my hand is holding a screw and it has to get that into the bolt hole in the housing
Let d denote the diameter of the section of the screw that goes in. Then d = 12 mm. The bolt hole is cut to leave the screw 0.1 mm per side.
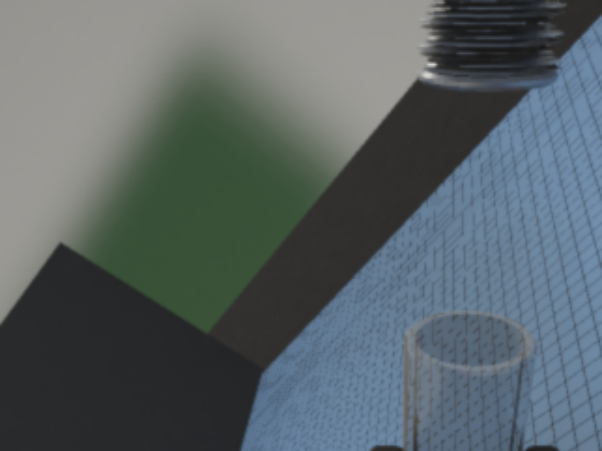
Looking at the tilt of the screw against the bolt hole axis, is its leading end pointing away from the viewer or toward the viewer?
toward
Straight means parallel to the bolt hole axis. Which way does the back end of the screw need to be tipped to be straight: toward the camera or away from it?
The back end needs to be tipped toward the camera.
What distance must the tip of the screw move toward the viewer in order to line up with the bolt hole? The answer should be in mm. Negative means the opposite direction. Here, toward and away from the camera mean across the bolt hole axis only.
-5.1
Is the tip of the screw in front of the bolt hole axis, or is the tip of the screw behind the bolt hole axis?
in front
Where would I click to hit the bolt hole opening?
(470,338)
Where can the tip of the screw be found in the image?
(487,81)
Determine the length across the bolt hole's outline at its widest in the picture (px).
110 px
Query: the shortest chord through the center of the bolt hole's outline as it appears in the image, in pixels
52 px
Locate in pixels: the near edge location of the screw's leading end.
(486,92)
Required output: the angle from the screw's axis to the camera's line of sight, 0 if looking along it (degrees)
83 degrees
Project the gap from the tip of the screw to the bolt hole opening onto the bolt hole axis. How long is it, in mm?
26.7 mm
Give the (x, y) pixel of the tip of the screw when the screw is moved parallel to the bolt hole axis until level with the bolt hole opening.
(467,361)
